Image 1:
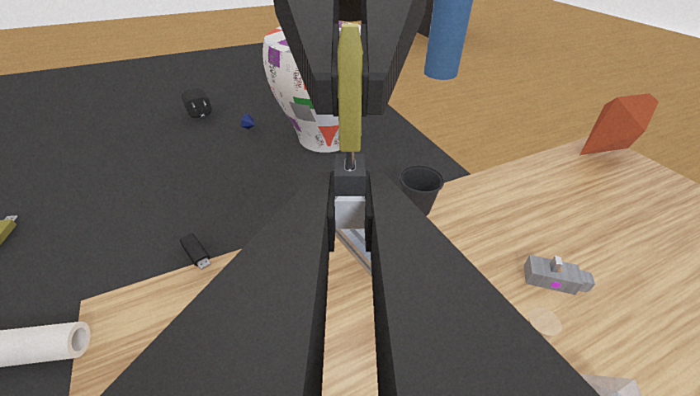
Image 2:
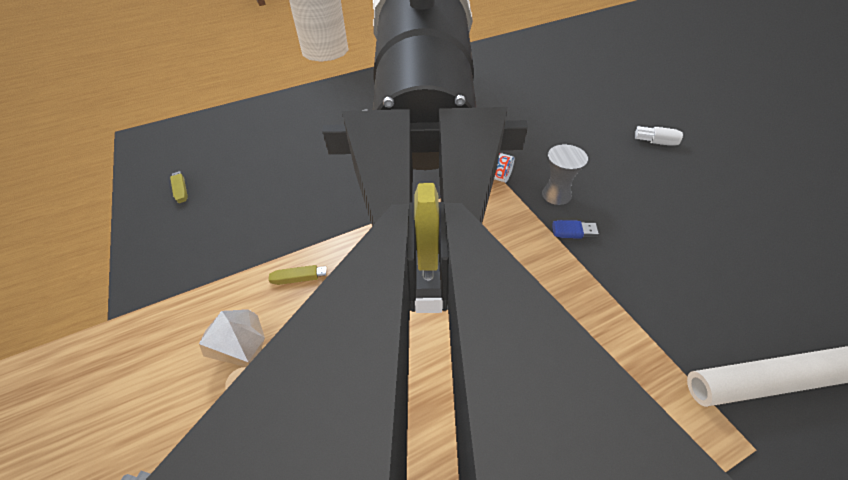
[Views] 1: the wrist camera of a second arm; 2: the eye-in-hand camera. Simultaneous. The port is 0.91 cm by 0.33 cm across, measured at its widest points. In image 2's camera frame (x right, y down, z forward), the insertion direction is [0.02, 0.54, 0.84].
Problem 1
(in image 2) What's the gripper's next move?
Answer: It's lined up and straight, so guide it straight in.
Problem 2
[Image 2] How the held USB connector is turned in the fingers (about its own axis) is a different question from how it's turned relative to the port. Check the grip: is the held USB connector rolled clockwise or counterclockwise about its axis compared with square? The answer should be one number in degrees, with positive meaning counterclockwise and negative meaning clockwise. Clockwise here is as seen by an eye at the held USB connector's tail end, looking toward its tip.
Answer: 0
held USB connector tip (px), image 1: (349, 164)
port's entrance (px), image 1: (349, 164)
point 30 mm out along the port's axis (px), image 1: (349, 75)
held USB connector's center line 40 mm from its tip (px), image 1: (350, 38)
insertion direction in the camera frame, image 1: [0.00, 0.83, 0.55]
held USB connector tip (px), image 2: (428, 268)
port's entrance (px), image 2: (428, 268)
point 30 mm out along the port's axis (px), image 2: (426, 220)
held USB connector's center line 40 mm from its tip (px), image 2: (426, 200)
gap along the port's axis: 0.2 mm
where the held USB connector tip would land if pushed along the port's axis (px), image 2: (428, 268)
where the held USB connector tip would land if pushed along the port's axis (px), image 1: (349, 164)
